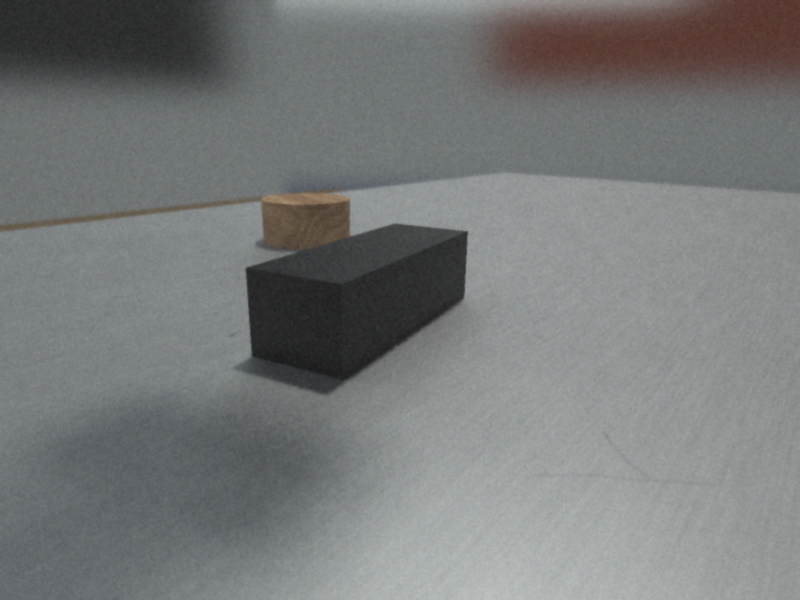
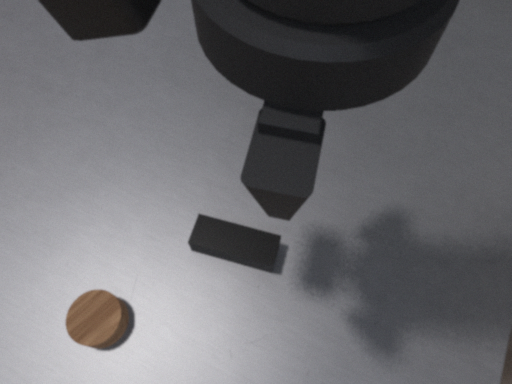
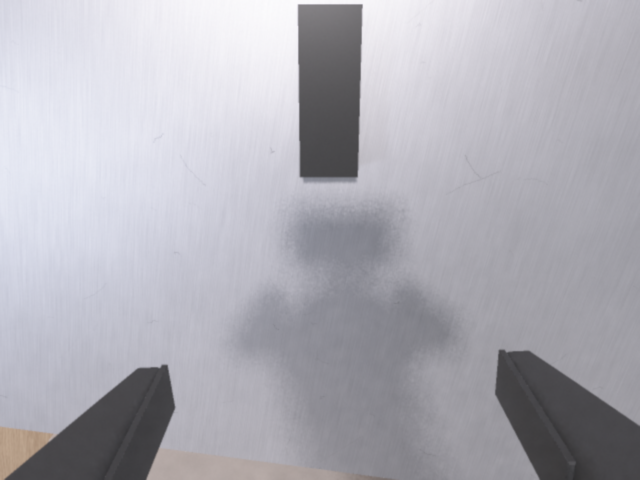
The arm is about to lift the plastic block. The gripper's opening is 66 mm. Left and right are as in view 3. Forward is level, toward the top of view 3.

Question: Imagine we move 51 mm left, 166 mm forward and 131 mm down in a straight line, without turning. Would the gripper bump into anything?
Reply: No.
